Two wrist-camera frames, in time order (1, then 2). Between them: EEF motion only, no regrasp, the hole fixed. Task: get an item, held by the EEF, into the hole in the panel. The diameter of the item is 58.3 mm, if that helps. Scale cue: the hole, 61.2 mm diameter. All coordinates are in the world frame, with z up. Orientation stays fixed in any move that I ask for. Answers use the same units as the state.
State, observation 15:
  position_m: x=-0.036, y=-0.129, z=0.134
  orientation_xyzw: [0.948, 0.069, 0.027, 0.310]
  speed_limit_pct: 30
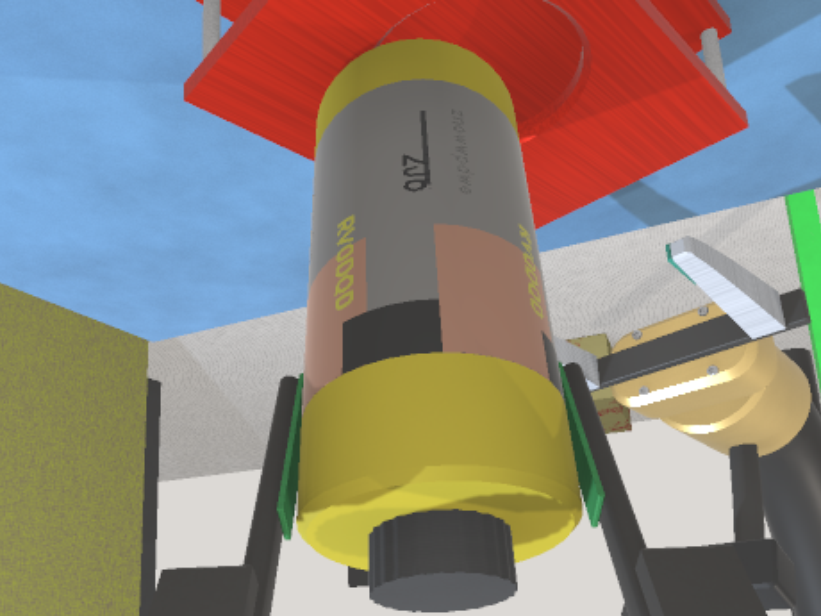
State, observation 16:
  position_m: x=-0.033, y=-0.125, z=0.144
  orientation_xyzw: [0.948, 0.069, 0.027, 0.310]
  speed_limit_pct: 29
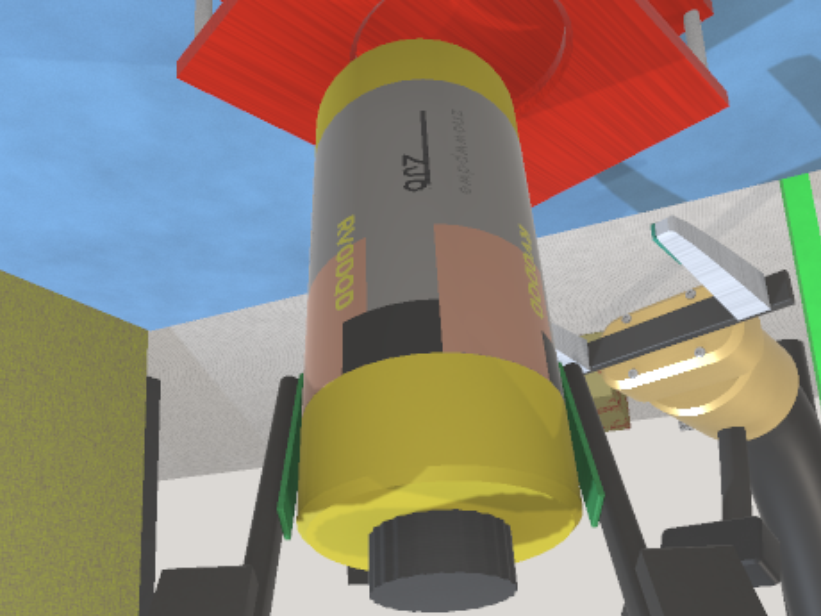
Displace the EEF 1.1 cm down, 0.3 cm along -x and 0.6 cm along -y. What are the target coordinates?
x=-0.036, y=-0.131, z=0.133
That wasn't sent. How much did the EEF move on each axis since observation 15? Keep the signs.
x=0.003, y=0.004, z=0.010
